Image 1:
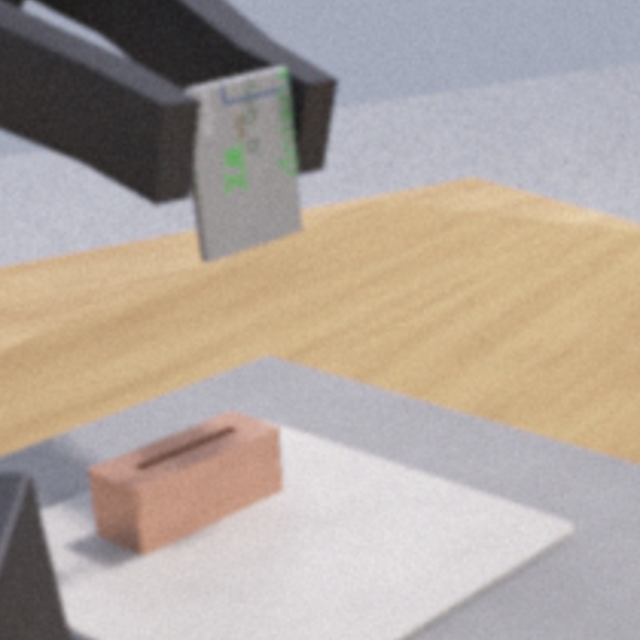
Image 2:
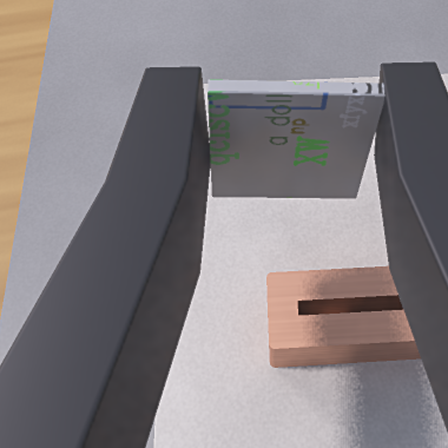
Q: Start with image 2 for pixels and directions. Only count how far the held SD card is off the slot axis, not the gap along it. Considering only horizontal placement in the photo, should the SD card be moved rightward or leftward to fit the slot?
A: It should be moved rightward.

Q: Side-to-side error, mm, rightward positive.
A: -16.1 mm

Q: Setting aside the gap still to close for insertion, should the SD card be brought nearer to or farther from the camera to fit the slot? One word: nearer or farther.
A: nearer

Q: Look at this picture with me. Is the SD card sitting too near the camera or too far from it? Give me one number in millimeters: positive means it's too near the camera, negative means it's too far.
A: -3.6 mm

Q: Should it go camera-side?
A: Yes.

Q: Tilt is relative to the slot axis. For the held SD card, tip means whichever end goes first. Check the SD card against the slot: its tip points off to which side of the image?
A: Left

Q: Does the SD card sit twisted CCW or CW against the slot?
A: It sits twisted 2° CW.

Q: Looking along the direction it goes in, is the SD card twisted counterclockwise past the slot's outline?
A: No.
